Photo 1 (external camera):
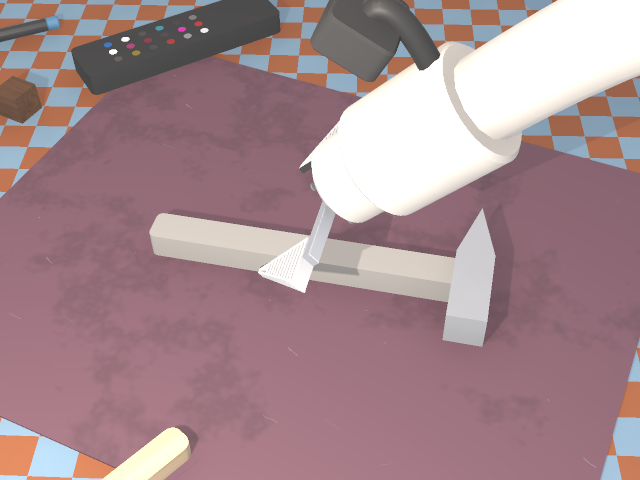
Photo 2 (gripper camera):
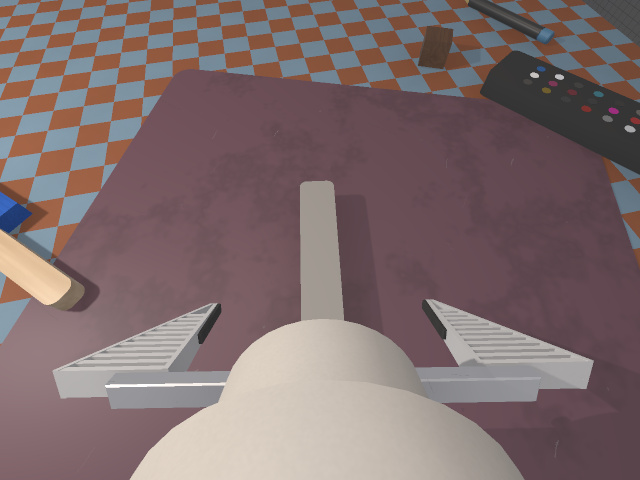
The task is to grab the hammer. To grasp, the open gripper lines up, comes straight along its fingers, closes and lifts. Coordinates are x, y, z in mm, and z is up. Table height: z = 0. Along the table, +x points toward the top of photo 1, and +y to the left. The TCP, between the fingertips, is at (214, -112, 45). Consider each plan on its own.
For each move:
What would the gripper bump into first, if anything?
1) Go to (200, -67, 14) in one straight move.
Nothing
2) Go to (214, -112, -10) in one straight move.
The table
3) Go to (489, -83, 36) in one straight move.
Nothing
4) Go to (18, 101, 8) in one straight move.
Nothing
